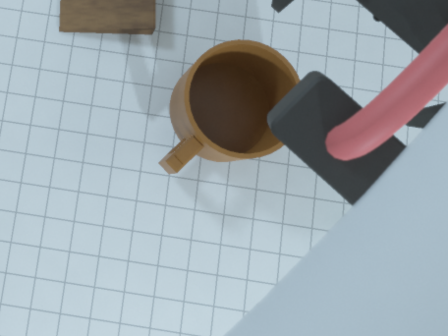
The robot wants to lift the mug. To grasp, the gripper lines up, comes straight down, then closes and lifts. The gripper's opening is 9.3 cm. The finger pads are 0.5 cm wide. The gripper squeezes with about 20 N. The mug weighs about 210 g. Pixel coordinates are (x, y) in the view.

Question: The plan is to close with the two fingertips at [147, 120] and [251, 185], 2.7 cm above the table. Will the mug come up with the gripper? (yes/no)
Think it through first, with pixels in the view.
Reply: Way in: clear.
The fingers overlap it by 5.2 cm from their tips.
Width at the pads: 3.0 cm
Once gripped, the pads press on it head-on.
Weight: about 210 g
Center of mass: [224, 110], 3.6 cm horizontally from the middle of where it's gripped
The pads can hold that.
Answer: yes
